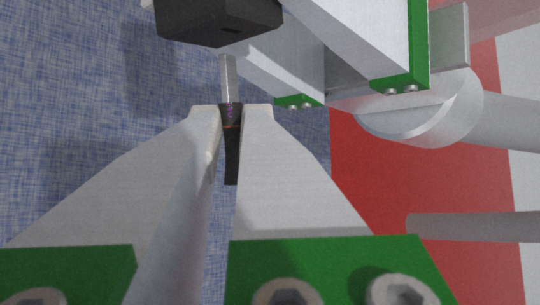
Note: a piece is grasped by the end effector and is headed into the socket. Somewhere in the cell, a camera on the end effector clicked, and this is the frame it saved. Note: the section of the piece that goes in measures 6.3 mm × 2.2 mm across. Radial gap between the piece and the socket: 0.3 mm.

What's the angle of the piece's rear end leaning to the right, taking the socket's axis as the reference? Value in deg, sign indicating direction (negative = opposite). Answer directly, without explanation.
-1.6

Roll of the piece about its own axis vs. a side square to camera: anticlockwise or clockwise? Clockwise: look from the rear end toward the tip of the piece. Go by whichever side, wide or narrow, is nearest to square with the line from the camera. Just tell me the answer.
Anticlockwise

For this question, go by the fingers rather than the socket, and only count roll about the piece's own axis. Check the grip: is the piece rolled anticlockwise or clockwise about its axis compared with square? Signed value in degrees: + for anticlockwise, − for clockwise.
+24.5

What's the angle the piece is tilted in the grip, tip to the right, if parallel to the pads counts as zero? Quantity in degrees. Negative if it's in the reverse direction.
-2.3

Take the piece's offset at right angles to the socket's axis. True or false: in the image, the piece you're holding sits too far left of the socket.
True

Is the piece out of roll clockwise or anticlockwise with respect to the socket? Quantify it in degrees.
15.9° clockwise

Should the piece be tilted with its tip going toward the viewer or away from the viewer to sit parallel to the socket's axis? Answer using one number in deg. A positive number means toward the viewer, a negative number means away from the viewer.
-1.6

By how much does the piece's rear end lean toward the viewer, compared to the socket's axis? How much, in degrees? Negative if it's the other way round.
-1.6

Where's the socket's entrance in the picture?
(230, 31)

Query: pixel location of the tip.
(227, 55)

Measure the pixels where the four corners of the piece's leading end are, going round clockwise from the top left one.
(218, 54), (225, 53), (236, 56), (229, 57)

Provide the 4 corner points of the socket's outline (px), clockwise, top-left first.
(218, 30), (225, 27), (242, 32), (235, 34)

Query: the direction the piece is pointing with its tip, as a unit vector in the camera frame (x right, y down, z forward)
[-0.06, -1.00, -0.07]

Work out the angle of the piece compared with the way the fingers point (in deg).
65.1

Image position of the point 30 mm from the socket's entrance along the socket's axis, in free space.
(241, 140)

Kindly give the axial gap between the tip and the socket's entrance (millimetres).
5.8

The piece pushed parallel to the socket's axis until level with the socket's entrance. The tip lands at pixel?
(225, 34)

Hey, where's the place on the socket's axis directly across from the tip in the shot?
(232, 52)

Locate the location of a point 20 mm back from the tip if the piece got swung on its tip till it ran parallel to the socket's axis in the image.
(234, 126)
